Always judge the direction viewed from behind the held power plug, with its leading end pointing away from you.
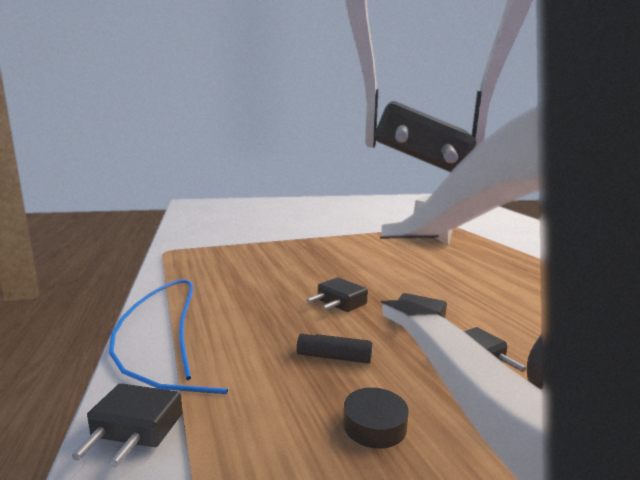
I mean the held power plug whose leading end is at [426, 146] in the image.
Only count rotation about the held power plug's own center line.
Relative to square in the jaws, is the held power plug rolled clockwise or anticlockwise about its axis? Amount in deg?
anticlockwise, 20°
